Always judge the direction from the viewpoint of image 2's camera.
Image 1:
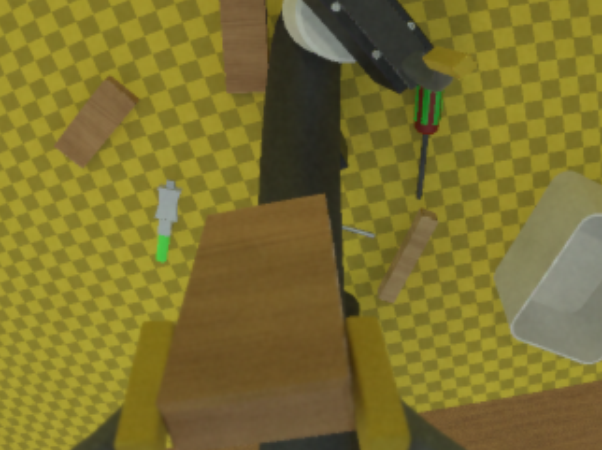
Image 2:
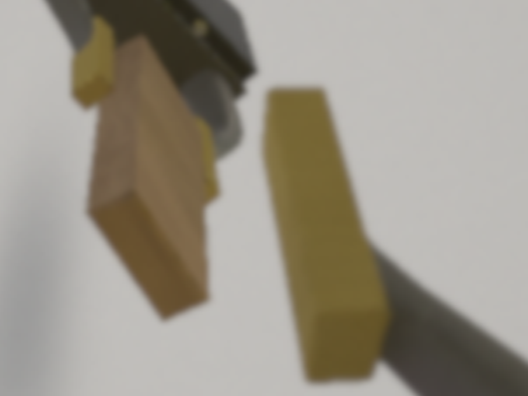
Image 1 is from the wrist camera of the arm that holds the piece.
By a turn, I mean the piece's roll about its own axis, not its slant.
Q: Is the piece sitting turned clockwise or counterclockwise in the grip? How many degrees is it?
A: 12 degrees clockwise
